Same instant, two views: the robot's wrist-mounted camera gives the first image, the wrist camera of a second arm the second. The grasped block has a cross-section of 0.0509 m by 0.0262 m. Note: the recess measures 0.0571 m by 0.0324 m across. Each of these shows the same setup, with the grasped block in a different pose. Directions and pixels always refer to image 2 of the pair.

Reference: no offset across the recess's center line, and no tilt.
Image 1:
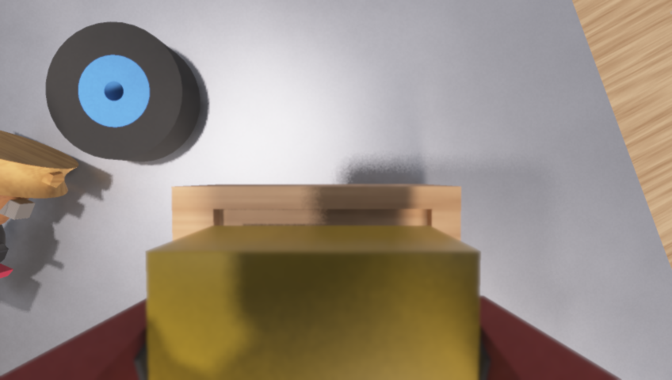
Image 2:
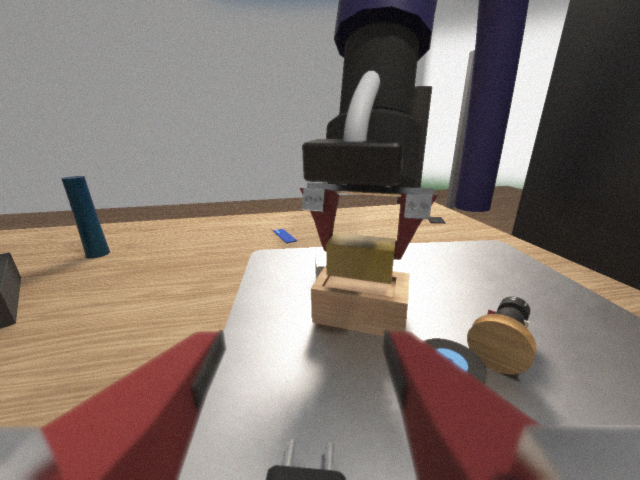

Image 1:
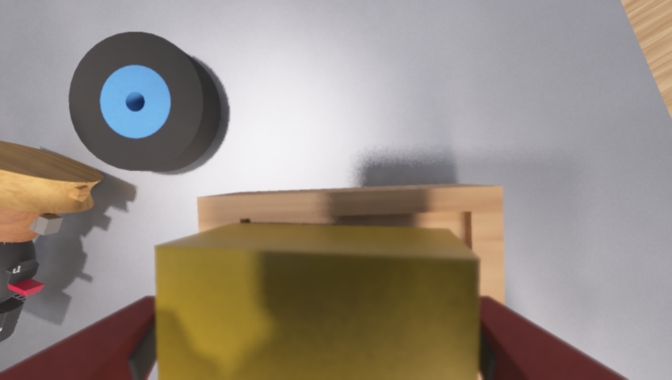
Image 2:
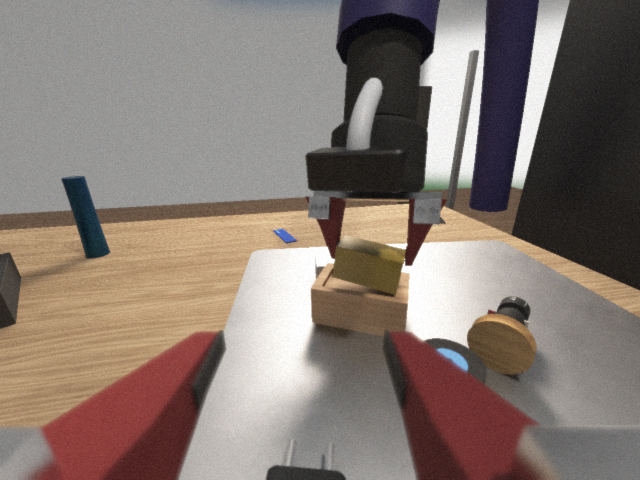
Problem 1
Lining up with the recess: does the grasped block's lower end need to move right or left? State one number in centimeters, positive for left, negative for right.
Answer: 0.48
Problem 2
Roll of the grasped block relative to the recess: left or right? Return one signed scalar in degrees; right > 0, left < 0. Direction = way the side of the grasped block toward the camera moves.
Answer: -2
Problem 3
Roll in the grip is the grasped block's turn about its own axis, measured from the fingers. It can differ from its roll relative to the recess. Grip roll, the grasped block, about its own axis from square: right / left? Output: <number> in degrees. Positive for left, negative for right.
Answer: 0
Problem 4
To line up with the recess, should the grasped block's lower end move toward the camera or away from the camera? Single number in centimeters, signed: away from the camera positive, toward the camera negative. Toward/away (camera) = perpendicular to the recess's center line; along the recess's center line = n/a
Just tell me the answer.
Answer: 0.21
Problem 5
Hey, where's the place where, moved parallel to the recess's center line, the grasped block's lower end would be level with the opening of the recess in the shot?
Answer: [365, 283]
